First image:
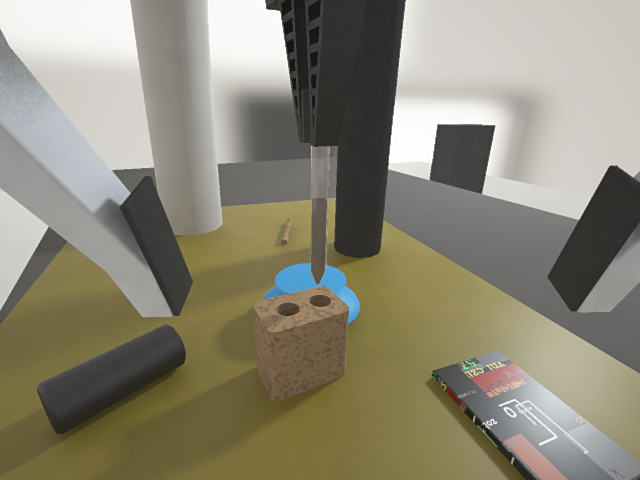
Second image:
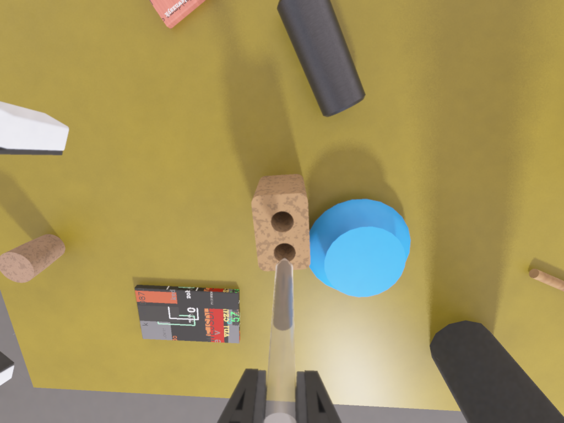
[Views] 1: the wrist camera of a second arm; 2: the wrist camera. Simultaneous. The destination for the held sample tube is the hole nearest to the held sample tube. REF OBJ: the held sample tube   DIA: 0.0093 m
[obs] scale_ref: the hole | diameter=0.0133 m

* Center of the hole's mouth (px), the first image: (320, 300)
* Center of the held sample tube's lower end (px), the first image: (317, 284)
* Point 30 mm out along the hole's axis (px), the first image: (321, 254)
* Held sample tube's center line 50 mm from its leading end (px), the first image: (319, 200)
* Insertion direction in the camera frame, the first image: [-0.02, 0.93, 0.37]
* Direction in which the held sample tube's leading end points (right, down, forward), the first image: [-0.02, 0.93, 0.37]
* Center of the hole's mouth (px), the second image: (284, 252)
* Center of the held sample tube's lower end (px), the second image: (284, 259)
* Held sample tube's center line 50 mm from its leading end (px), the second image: (282, 322)
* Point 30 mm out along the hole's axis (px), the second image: (284, 281)
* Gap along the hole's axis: 11.3 mm
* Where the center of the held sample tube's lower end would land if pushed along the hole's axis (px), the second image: (284, 250)
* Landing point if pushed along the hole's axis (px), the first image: (317, 301)

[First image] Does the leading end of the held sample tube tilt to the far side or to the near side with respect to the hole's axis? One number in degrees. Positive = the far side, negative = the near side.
0

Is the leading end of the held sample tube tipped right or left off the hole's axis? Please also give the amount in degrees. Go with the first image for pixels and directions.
0°

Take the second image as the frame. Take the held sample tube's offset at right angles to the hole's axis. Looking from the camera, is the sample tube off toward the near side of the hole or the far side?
Near side

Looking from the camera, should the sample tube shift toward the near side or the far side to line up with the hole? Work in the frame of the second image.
Far side

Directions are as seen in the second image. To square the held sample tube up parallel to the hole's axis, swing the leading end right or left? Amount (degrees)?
0°
